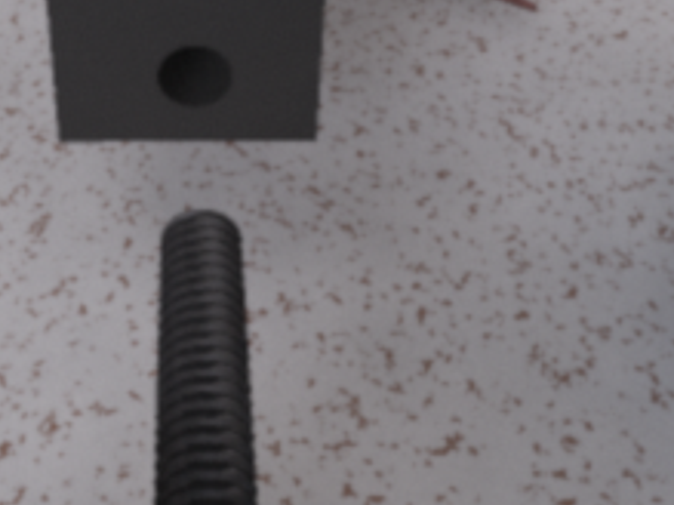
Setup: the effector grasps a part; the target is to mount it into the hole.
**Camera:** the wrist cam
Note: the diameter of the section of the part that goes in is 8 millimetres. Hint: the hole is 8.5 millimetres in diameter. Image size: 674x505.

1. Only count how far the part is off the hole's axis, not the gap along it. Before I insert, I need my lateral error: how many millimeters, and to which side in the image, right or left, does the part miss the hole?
0.6 mm, right
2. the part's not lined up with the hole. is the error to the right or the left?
to the right
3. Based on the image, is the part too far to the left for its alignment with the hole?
No
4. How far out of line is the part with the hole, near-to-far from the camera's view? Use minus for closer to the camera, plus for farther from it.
+1.6 mm
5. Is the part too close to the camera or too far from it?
Too far
